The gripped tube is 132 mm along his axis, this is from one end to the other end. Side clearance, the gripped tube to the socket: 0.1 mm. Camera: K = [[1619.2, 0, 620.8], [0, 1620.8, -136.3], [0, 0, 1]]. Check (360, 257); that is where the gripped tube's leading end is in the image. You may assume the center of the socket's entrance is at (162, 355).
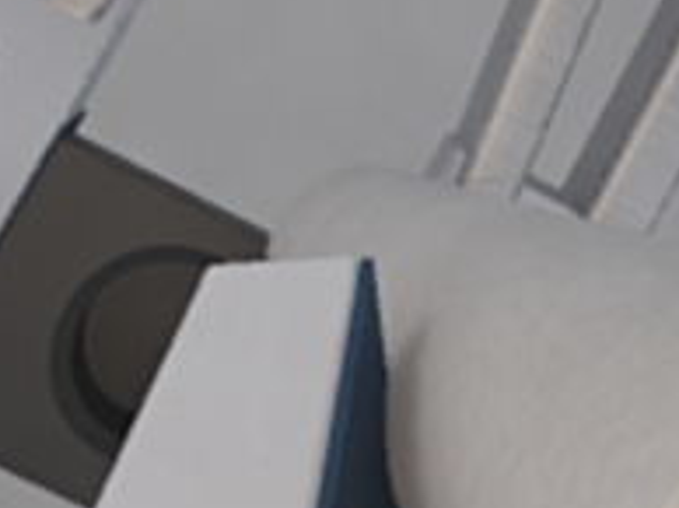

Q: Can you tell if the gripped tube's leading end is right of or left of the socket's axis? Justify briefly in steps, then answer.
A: Tip at (360, 257), socket at (162, 355)
Gap along the axis ≈ 11.6 mm
Pushed straight in, it lands at (352, 247)
Its miss has a component of 186.5 px right
Scale that way ≈ 9.44 px/mm
Offset = 186.5 / 9.44 = 19.8 mm
So: right
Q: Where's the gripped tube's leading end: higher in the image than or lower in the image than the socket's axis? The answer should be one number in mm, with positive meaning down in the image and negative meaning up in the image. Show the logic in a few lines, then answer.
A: Tip at (360, 257), socket at (162, 355)
Gap along the axis ≈ 11.6 mm
Pushed straight in, it lands at (352, 247)
Its miss has a component of 102.7 px up in the image
Scale that way ≈ 9.49 px/mm
Offset = 102.7 / 9.49 = 10.8 mm
So: -10.8
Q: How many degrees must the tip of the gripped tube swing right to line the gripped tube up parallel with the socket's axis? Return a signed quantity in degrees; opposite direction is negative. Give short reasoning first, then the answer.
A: Tip at (360, 257)
50 mm back along its center line: (439, 316)
If it were straight, that would be at (411, 321)
The difference has a component of 28.1 px right
At about 13.55 px/mm, that's 28.1 / 13.55 = 2.1 mm
Its back end leans asin(2.1 / 50) = 2° that way, so its tip points left
So: +2
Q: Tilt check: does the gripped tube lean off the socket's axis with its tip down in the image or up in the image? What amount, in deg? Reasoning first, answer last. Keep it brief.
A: Tip at (360, 257)
50 mm back along its center line: (439, 316)
If it were straight, that would be at (411, 321)
The difference has a component of 4.6 px up in the image
At about 13.95 px/mm, that's 4.6 / 13.95 = 0.3 mm
Its back end leans asin(0.3 / 50) = 0° that way
So: 0 degrees
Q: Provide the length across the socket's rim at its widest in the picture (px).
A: 192 px
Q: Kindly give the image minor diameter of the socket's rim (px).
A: 177 px
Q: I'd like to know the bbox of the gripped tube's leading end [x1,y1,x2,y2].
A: [268, 165, 449, 351]
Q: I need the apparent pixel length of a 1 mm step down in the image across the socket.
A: 9.7
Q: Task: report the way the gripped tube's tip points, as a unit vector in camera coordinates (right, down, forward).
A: [-0.27, 0.14, 0.95]
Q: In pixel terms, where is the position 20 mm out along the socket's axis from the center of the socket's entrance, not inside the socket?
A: (153, 387)
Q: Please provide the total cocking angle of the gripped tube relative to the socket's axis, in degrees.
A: 2 degrees
